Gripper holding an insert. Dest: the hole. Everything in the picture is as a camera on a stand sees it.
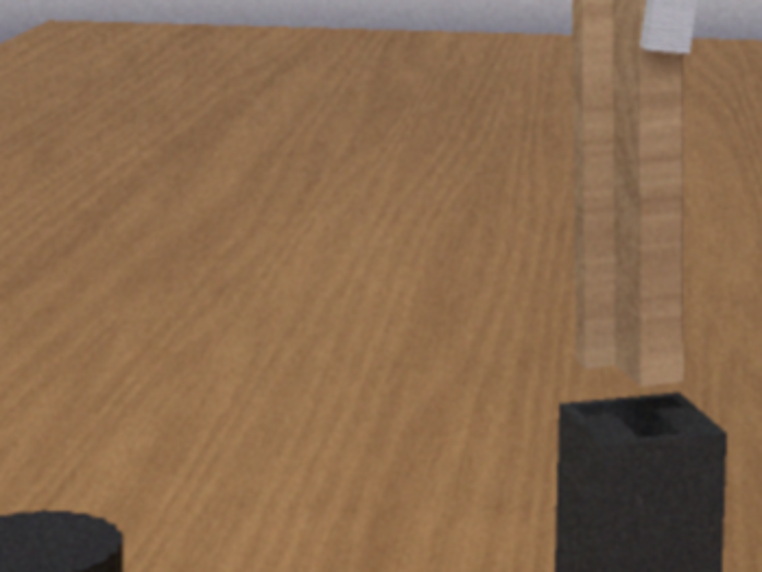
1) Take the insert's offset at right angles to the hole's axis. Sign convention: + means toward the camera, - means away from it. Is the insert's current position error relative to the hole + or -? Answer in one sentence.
The error is -.

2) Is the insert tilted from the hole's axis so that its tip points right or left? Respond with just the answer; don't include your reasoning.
right

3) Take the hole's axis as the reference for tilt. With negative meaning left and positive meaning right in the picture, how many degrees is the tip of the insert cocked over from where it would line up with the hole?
2°
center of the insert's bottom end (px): (642, 368)
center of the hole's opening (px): (641, 418)
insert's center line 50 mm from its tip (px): (641, 184)
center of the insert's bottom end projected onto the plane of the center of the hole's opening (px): (641, 413)
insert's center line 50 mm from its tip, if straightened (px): (648, 184)
